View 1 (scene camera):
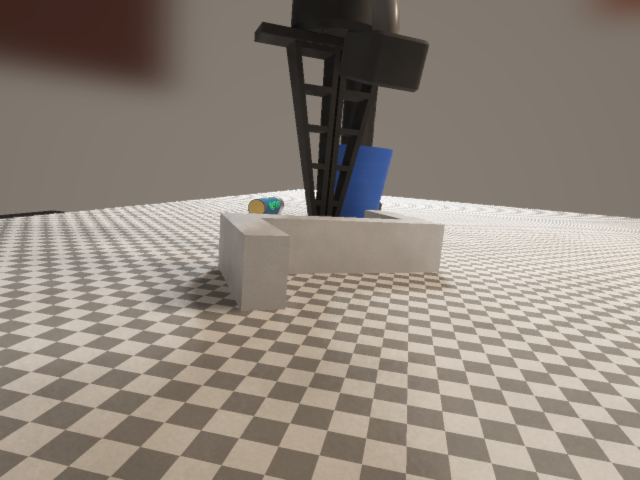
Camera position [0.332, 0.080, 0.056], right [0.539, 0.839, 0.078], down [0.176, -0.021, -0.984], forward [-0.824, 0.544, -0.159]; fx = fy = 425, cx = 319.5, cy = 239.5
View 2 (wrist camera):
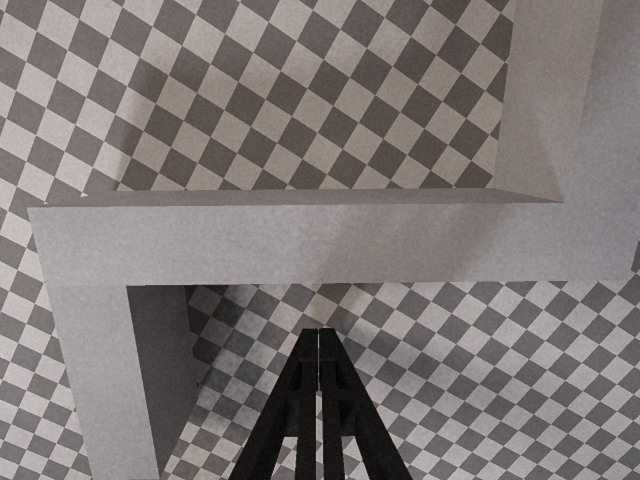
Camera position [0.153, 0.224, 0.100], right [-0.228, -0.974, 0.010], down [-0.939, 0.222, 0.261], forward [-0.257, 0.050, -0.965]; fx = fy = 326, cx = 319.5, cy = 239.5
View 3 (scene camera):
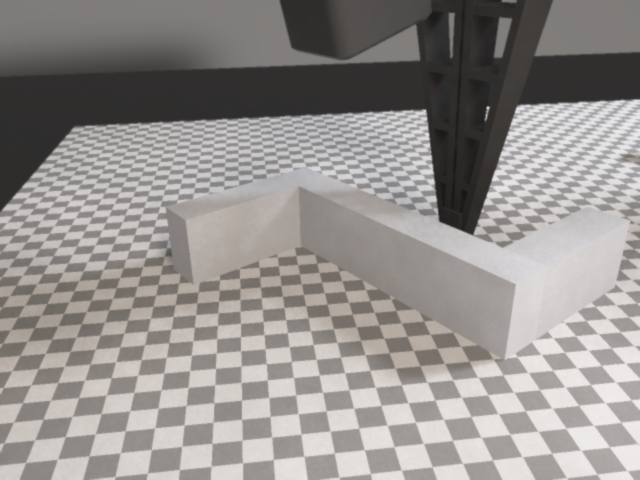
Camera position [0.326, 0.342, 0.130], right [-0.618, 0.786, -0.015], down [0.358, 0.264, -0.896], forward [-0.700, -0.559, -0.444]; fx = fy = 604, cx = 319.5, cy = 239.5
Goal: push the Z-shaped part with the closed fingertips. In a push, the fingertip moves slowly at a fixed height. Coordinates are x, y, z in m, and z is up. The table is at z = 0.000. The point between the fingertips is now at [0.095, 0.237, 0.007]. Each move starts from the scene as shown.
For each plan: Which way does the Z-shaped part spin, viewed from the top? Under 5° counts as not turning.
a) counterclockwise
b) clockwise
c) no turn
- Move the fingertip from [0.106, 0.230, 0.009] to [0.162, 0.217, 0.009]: c
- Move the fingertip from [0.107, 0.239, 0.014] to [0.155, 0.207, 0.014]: c
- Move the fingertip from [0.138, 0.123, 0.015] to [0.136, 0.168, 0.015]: c
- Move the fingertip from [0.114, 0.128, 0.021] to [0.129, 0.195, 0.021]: c
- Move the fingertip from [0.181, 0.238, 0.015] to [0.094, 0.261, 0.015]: a
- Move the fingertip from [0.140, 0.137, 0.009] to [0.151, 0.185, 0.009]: a
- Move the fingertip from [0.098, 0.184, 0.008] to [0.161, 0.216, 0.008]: a
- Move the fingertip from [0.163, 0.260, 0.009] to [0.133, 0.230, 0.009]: a
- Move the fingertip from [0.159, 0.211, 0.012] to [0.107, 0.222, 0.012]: b
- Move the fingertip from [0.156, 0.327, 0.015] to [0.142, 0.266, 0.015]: c
